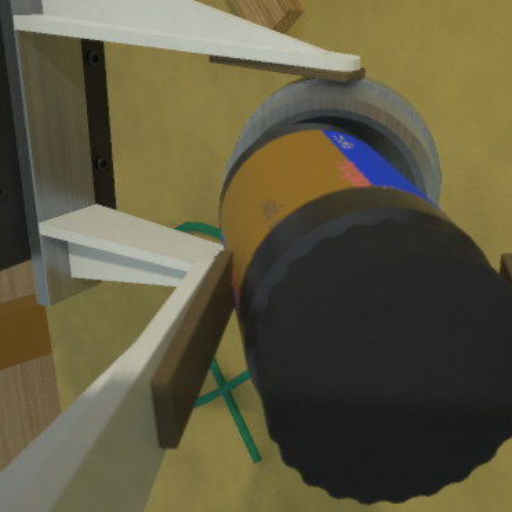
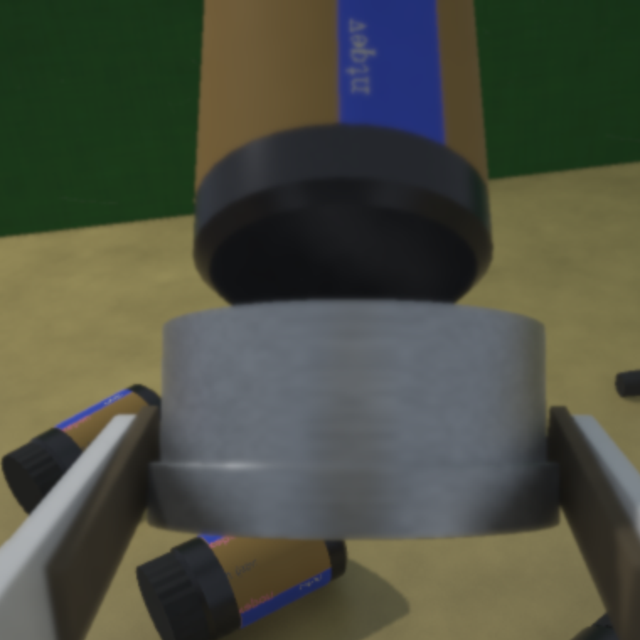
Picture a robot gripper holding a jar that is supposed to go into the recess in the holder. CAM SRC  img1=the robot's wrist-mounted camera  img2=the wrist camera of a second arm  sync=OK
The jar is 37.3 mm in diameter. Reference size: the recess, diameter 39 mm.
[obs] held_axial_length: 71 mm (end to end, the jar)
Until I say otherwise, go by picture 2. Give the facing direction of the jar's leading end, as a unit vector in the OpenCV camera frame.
[0.02, 0.94, -0.34]
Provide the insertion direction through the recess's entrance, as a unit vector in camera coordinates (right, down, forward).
[0.00, 1.00, -0.06]
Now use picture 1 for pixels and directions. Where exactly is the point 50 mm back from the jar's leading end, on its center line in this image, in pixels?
[366, 313]
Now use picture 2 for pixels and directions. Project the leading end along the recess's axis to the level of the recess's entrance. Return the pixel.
[343, 328]
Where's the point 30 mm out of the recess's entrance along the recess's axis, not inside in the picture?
[354, 107]
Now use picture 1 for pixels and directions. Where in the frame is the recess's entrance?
[330, 206]
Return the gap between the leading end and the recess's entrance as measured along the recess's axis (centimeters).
0.63 cm
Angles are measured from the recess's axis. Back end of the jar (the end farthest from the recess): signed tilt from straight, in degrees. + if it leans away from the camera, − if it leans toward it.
-5.0°
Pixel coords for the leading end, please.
[306, 208]
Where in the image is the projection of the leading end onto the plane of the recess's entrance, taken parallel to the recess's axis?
[310, 199]
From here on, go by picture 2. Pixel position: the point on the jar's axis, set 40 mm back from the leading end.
[339, 24]
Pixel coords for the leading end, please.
[343, 278]
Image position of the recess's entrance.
[354, 333]
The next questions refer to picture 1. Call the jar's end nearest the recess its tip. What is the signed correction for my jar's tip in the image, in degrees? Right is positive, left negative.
15.6°
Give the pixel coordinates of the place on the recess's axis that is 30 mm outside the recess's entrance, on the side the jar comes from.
[317, 258]
